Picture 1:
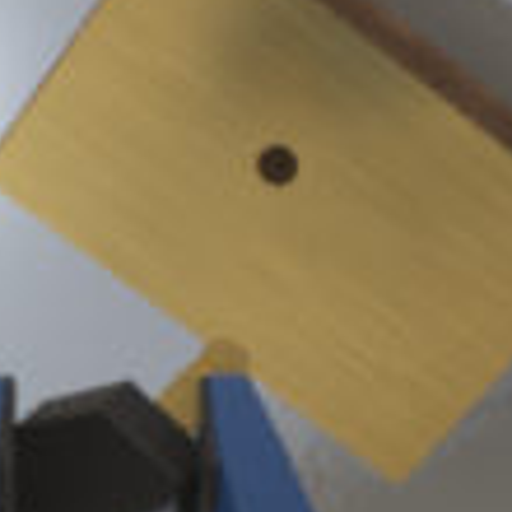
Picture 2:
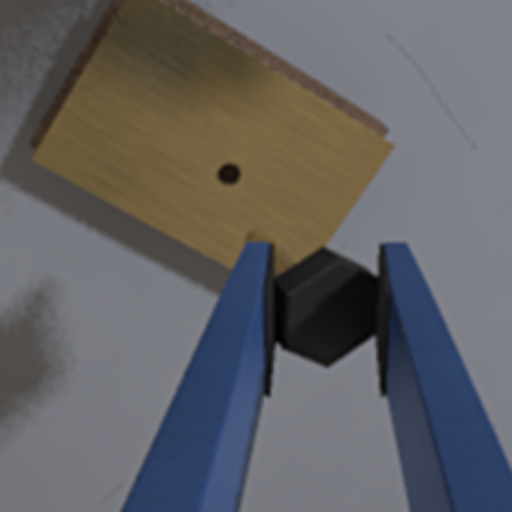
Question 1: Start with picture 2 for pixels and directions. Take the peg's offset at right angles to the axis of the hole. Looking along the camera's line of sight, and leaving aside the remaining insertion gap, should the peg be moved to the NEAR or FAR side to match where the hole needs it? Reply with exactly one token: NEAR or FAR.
FAR
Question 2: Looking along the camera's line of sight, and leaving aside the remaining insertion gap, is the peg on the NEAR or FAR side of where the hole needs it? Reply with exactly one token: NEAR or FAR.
NEAR
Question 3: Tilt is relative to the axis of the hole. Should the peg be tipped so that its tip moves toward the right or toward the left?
Its tip should move toward the right.
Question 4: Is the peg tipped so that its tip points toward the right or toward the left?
Its tip points toward the left.
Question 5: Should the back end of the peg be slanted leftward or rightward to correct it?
It should be slanted leftward.
